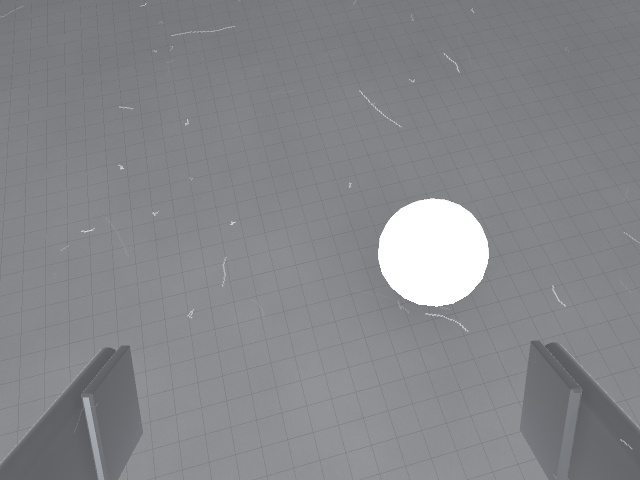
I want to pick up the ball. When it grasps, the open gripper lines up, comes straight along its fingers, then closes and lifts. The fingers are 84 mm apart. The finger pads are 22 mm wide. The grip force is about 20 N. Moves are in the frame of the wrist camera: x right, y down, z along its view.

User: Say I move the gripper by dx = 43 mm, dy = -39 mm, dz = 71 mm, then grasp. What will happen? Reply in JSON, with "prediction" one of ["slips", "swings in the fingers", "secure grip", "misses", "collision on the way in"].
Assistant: {"prediction": "secure grip"}

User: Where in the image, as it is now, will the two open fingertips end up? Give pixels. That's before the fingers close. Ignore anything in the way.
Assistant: [328, 223] and [558, 219]

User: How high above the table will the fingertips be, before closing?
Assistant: 34 mm

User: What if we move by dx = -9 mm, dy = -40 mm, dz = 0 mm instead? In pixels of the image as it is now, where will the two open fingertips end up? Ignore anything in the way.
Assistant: [98, 207] and [484, 201]

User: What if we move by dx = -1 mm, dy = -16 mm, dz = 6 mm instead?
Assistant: [142, 310] and [509, 306]

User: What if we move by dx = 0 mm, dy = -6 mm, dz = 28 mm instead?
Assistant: [176, 335] and [480, 332]

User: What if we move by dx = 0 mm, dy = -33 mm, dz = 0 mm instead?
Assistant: [137, 240] and [524, 234]

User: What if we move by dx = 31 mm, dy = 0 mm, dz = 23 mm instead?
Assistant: [288, 362] and [604, 358]

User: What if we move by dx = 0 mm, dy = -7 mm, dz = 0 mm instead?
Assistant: [137, 358] and [524, 354]

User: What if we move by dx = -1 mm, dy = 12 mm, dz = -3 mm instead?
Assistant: [127, 448] and [525, 445]

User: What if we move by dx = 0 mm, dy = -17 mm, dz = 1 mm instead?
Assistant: [140, 312] and [521, 308]
